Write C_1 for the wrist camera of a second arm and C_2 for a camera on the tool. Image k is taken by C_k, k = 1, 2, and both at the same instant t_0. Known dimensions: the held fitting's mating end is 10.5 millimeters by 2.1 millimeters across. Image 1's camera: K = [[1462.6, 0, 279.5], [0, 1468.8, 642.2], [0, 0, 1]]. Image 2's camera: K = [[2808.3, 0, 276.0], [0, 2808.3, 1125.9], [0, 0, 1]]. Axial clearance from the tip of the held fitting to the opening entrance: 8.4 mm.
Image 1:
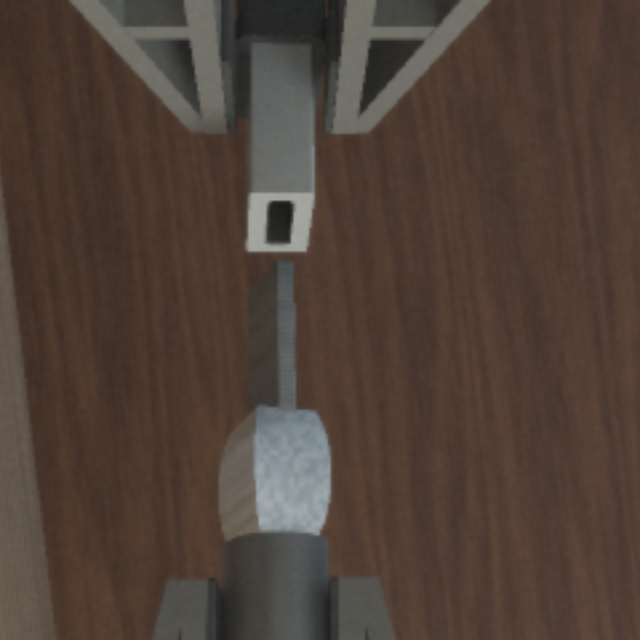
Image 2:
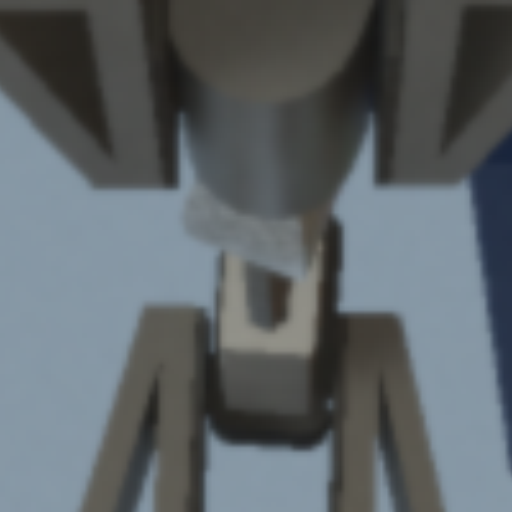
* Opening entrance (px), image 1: [279, 223]
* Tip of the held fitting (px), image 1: [269, 278]
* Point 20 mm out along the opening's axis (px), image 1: [280, 386]
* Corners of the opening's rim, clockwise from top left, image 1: [269, 201], [293, 202], [288, 243], [266, 243]
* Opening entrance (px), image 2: [273, 250]
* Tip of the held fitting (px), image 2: [286, 264]
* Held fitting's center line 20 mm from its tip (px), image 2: [282, 175]
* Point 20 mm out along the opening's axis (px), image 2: [271, 160]
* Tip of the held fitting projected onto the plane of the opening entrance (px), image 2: [287, 298]
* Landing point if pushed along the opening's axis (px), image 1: [269, 209]
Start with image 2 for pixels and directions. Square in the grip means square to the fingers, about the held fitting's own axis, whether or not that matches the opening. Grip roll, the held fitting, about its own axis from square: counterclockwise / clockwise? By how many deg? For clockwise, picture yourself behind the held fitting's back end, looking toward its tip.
Clockwise, 22°
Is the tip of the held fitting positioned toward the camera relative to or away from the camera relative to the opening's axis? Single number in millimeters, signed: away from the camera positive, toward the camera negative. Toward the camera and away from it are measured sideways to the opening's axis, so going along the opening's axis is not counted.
-3.8
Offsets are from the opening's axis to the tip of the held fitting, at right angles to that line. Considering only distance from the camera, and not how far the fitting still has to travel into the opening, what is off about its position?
It is too close to the camera
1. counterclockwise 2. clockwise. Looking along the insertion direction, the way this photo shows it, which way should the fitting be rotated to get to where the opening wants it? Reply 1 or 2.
1
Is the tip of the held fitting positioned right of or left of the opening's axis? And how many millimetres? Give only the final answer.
Right, 1.0 mm
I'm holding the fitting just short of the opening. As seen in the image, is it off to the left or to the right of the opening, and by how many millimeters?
To the right, 1.0 mm
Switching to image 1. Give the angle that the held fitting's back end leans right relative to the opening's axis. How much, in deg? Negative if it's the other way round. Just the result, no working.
1
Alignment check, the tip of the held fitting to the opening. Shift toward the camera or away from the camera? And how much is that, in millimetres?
Away, 3.7 mm
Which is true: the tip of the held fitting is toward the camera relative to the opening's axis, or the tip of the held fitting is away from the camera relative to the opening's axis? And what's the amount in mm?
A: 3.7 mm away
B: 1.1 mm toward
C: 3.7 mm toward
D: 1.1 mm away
C
